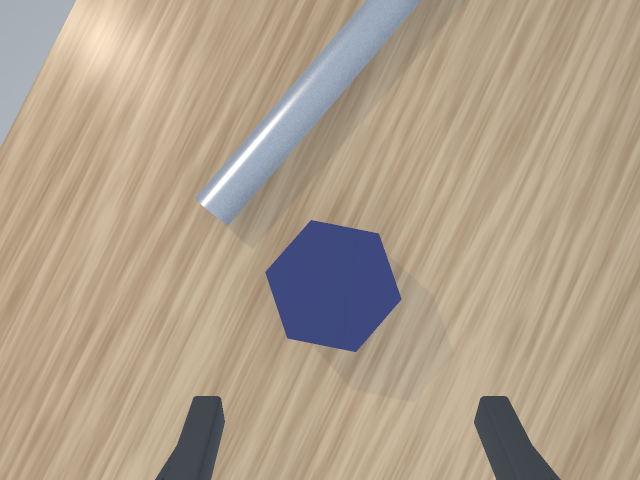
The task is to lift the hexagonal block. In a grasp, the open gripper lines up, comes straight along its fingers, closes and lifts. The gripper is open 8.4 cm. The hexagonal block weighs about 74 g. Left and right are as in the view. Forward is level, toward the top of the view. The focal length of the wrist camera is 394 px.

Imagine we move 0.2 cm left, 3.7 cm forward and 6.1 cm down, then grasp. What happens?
It's held firmly, and lifts cleanly.

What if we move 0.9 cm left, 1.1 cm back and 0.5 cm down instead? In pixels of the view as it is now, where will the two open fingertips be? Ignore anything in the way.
(199, 434) and (443, 434)

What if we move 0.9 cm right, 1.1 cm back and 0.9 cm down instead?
(255, 431) and (493, 431)

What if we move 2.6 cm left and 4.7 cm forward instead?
(148, 268) and (397, 269)

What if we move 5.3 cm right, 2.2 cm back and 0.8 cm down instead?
(379, 465) and (619, 465)
